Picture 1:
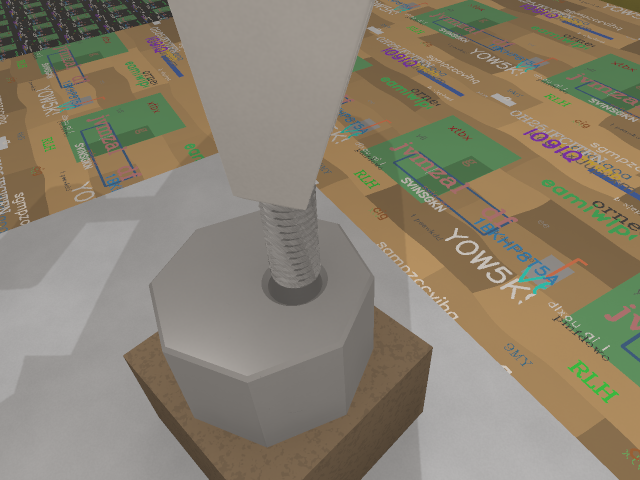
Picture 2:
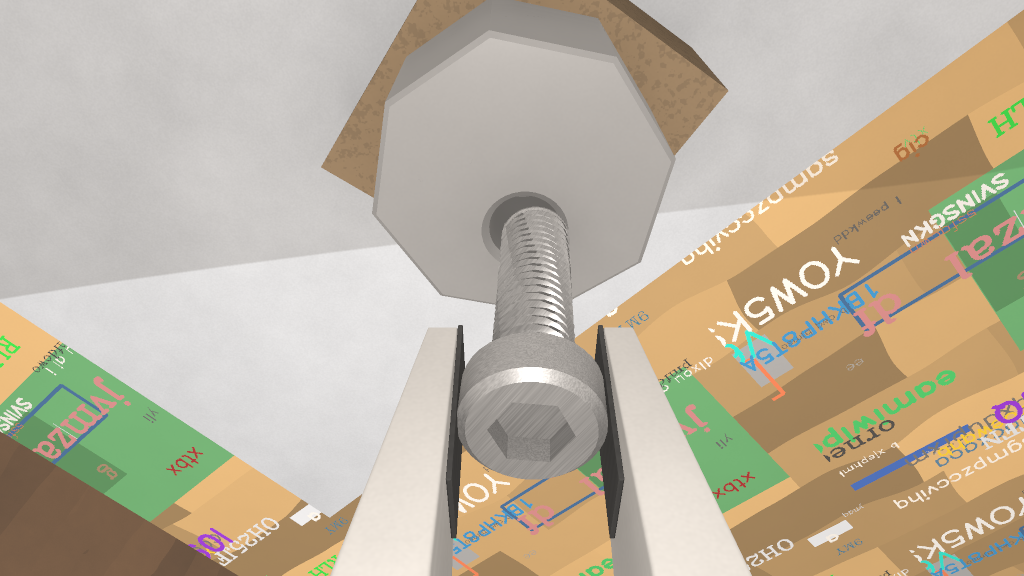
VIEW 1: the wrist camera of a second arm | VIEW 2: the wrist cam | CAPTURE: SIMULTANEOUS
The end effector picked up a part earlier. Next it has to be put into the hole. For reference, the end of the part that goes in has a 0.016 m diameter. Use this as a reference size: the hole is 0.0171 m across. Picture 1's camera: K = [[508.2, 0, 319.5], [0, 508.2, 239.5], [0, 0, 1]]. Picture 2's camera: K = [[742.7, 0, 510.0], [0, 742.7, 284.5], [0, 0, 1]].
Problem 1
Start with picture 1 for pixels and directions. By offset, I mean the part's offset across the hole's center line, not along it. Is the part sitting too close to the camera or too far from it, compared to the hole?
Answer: Too far
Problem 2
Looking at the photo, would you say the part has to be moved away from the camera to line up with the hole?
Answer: No
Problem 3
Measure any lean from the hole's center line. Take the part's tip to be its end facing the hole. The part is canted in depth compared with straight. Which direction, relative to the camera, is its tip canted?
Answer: Away from the camera
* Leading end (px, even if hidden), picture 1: (295, 269)
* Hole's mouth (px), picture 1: (294, 279)
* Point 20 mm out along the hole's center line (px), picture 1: (287, 232)
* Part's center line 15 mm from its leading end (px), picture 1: (291, 236)
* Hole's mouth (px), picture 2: (524, 231)
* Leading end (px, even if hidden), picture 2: (535, 234)
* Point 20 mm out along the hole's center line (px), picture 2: (526, 274)
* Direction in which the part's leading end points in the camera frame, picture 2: [0.04, -0.54, 0.84]
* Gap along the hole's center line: 0.0020 m
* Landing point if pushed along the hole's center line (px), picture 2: (535, 231)
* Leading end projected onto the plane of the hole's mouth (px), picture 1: (296, 274)
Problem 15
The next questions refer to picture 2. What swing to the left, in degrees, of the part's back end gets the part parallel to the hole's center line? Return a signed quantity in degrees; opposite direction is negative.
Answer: -2
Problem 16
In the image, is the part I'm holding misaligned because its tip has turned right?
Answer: Yes
